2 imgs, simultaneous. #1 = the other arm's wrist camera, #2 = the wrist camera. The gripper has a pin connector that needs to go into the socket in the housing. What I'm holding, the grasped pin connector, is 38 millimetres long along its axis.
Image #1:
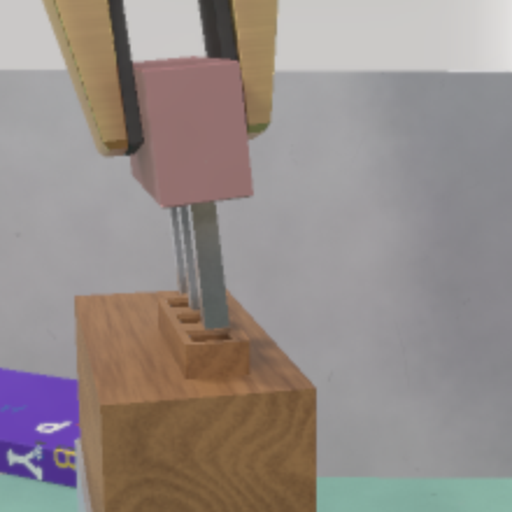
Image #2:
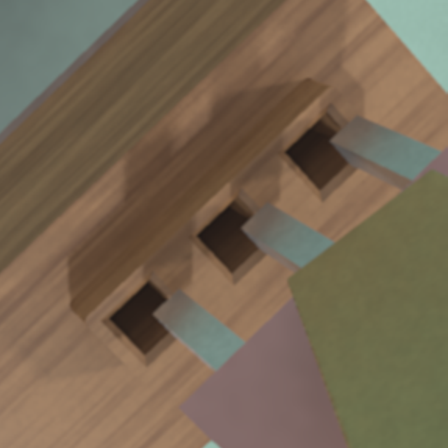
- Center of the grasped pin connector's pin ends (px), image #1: [202, 306]
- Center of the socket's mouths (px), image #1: [200, 317]
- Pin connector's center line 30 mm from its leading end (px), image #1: [179, 117]
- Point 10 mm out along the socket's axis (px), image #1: [199, 256]
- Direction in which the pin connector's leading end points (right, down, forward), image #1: [0.09, 0.97, 0.23]
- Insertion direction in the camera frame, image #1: [0.00, 0.98, 0.19]
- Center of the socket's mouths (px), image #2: [237, 237]
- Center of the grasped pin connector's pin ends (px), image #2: [265, 226]
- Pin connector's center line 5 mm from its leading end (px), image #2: [291, 243]
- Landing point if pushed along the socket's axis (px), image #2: [255, 220]
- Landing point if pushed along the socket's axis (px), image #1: [202, 320]
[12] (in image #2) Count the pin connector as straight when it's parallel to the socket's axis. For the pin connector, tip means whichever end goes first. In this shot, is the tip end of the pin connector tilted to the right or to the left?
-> It's tilted to the left.
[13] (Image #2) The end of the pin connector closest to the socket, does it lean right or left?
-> It leans left.
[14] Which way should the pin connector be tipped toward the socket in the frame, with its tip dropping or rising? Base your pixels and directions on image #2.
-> dropping
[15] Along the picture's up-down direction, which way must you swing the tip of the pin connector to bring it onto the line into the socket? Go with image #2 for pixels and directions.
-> Downward
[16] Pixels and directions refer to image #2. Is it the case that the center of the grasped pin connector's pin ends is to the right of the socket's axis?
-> Yes
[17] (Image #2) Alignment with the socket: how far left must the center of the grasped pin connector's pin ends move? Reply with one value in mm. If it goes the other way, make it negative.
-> 1.7
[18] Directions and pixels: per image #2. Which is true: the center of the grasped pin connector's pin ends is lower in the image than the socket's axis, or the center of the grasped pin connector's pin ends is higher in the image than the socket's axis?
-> Higher
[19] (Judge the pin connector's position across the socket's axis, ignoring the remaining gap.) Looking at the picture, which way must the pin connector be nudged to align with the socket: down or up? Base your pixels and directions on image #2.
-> Down
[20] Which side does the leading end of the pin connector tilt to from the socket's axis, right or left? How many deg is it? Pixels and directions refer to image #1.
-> Right, 6°
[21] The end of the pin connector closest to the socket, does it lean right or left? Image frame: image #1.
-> It leans right.
